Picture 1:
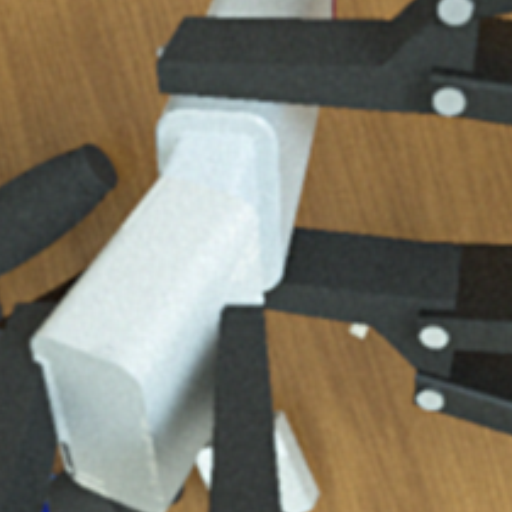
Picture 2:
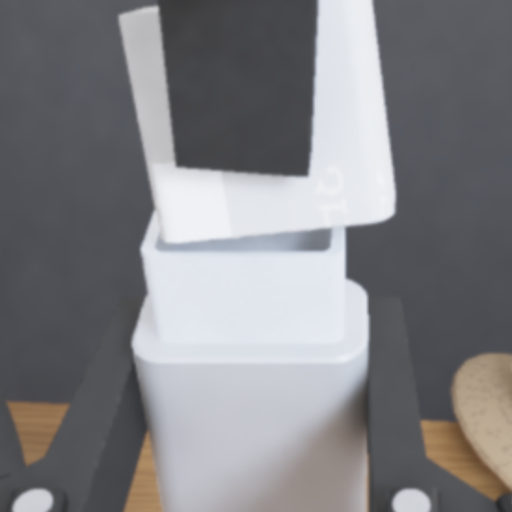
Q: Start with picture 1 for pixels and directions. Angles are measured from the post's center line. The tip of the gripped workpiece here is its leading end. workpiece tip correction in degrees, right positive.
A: -14
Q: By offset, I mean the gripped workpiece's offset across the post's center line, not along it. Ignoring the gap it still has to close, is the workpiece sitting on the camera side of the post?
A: Yes
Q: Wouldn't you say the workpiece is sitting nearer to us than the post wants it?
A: Yes
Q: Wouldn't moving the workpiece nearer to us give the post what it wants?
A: No
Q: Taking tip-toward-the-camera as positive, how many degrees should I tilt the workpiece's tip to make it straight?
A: -12 degrees
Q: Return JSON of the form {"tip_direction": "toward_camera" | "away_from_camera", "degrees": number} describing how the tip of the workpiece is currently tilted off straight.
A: {"tip_direction": "toward_camera", "degrees": 12}
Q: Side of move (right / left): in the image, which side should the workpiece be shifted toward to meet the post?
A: Left
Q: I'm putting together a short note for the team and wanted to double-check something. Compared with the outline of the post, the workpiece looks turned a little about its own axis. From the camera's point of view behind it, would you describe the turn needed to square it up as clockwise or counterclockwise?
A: Counterclockwise
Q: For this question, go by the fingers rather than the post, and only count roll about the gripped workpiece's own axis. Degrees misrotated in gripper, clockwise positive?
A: -3°
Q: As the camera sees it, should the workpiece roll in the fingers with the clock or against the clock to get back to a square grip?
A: with the clock
